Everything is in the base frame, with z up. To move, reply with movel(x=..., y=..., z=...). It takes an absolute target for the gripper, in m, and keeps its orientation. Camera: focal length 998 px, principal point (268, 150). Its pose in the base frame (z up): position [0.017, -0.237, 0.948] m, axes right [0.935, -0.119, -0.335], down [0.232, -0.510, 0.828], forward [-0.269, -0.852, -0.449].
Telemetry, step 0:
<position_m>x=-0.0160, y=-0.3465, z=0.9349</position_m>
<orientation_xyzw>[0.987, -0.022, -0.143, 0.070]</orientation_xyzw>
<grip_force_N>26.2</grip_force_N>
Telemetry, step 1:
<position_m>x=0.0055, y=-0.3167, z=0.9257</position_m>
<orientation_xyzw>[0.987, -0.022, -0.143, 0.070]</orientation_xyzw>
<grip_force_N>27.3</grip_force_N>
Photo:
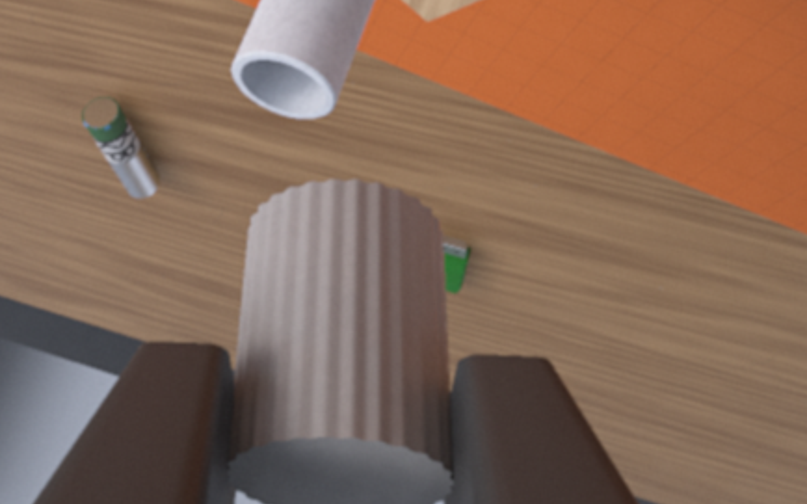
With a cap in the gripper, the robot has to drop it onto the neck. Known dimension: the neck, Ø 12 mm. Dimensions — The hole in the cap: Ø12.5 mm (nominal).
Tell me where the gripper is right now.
x=0.0055, y=-0.3167, z=0.9257

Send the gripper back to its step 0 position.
movel(x=-0.0160, y=-0.3465, z=0.9349)

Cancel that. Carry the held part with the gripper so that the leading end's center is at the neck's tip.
movel(x=-0.0076, y=-0.3227, z=0.9078)
